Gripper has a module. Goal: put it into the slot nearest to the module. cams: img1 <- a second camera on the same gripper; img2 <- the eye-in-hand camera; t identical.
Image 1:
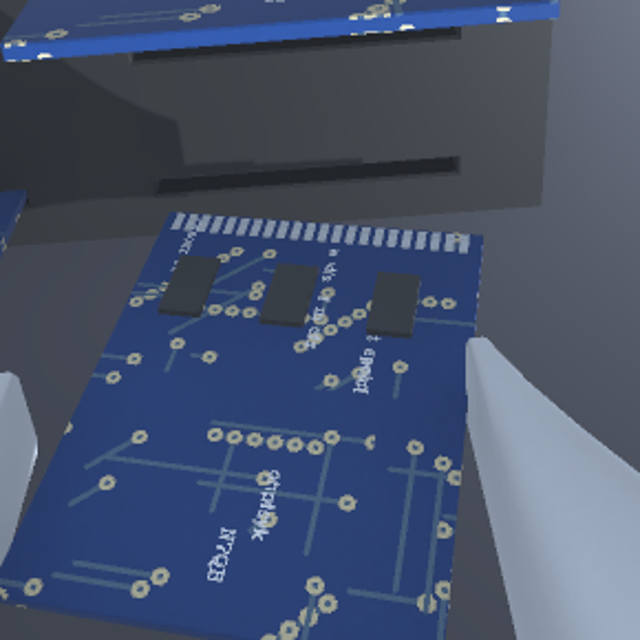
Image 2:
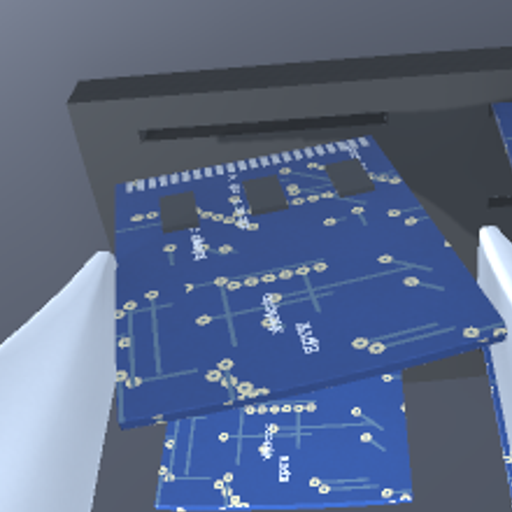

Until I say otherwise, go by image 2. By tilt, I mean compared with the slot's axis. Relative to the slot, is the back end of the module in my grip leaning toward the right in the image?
Yes

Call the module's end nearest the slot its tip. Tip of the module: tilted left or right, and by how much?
Left by 11°

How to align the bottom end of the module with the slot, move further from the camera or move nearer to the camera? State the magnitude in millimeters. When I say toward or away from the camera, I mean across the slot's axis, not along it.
further, 0.5 mm

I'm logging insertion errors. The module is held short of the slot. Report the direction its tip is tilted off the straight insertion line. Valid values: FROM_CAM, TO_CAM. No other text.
FROM_CAM
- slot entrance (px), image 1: (305, 177)
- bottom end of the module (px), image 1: (321, 226)
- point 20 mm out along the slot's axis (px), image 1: (309, 249)
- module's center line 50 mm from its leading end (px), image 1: (230, 541)
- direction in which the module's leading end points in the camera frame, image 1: [0.20, -0.63, 0.75]
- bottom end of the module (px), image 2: (245, 163)
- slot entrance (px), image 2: (261, 128)
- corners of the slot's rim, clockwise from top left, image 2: (140, 131), (385, 113), (386, 124), (143, 142)
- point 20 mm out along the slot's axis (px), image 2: (253, 192)
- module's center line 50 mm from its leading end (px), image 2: (302, 333)
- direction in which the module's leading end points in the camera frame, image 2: [-0.25, -0.34, 0.91]
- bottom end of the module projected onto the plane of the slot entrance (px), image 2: (250, 124)
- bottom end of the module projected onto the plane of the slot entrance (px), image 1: (318, 181)
